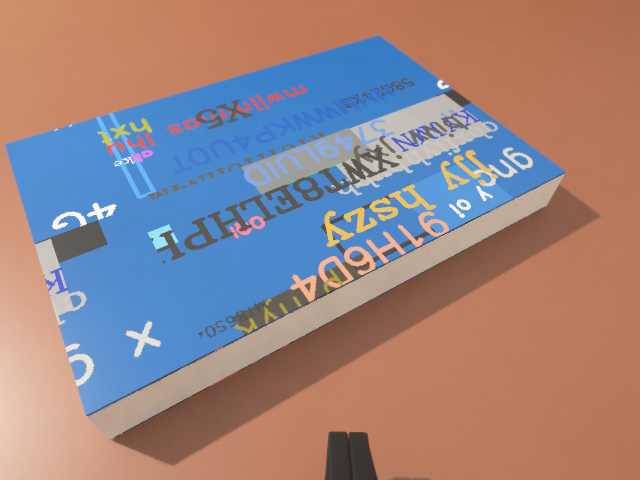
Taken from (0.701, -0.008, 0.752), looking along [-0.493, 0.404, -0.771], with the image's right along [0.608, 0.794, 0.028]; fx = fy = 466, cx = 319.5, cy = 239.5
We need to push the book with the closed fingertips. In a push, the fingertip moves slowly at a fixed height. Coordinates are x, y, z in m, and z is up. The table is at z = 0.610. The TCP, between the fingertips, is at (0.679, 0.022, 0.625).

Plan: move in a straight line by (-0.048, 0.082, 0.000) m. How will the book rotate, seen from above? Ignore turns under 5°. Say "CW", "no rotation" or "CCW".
CCW

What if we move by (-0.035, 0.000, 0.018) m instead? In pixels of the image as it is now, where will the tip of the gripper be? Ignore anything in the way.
(267, 316)

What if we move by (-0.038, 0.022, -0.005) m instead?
(325, 311)
